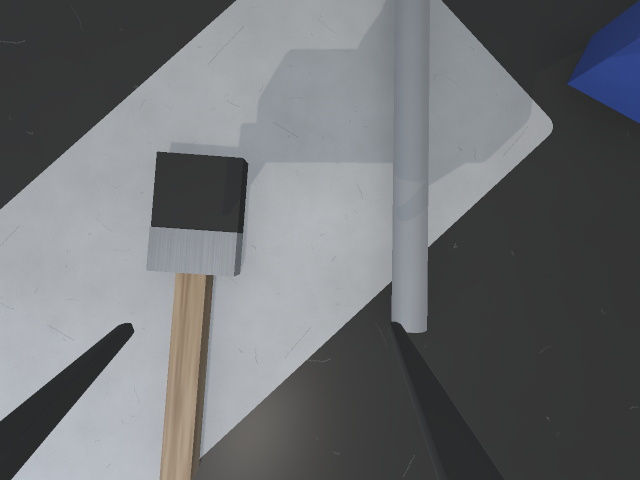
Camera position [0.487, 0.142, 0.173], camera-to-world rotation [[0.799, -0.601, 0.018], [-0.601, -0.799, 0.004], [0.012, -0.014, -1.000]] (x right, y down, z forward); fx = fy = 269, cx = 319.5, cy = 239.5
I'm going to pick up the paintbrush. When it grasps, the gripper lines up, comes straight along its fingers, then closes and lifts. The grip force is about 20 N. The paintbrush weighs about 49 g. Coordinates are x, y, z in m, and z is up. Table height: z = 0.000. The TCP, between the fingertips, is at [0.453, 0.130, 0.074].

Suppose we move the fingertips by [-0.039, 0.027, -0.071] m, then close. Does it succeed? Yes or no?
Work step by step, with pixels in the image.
Open fingertips: [133, 294] and [283, 294]
Their height above the table: 0.003 m
Way in: clear.
The fingers overlap it by 0.011 m from their tips.
Width at the pads: 0.017 m
Once gripped, the pads press on it head-on.
Weight: about 49 g
Center of mass: [194, 280]
The pads can hold that.
Answer: Yes

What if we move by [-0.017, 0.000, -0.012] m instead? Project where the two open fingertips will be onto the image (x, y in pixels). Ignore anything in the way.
[120, 343] and [348, 341]

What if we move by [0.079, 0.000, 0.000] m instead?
[308, 196] and [558, 197]

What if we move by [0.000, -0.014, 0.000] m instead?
[156, 359] and [412, 357]

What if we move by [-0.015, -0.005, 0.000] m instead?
[106, 363] and [363, 362]

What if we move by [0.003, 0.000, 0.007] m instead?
[126, 328] and [401, 326]

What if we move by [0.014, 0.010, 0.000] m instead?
[148, 282] and [403, 281]

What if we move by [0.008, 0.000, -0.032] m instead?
[191, 297] and [383, 296]
